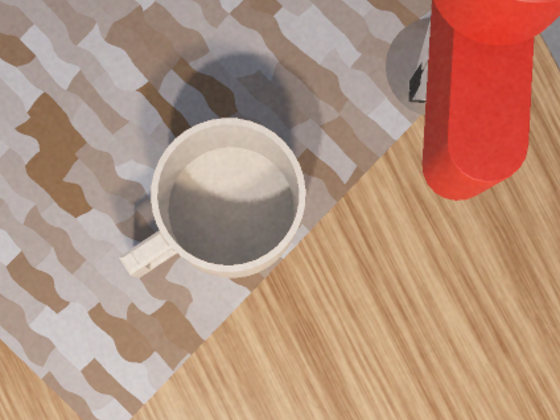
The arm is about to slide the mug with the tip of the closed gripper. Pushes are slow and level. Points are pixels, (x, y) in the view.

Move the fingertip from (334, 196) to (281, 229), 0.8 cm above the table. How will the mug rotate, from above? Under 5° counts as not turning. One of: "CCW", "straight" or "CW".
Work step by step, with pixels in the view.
In the view, it goes mostly left.
The center of mass is at (222, 209). Projected to the push's height, it's at (223, 213).
The push's line passes below the center of mass.
Pushing left, below the center of mass, turns it clockwise.
Answer: CW
